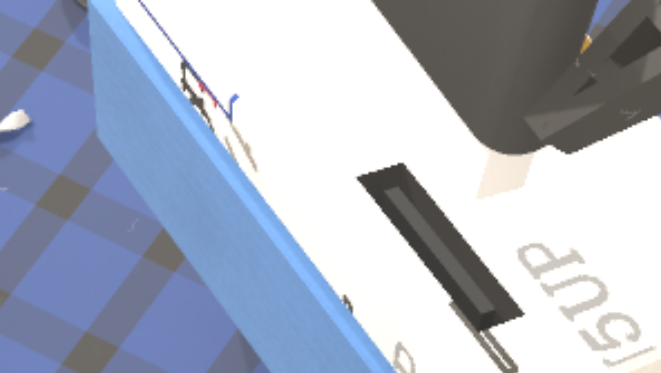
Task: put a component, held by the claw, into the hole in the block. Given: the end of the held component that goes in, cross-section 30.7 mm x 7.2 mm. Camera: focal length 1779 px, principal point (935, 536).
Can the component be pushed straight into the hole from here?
Not yet. Tilt the component's back end 6 degrees to the left, pivoting on its leading end. Shift the component 2.8 mm to the right and 4.1 mm toward the viewer. Then push it straight in.
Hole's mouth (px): (439, 245)
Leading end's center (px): (433, 109)
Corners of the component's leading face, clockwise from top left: (346, 31), (395, 22), (522, 189), (474, 202)
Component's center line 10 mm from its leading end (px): (449, 51)
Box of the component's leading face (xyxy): [346, 22, 522, 202]
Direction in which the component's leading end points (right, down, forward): [-0.40, 0.55, 0.73]
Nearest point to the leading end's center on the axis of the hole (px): (454, 135)
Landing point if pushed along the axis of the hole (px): (420, 220)
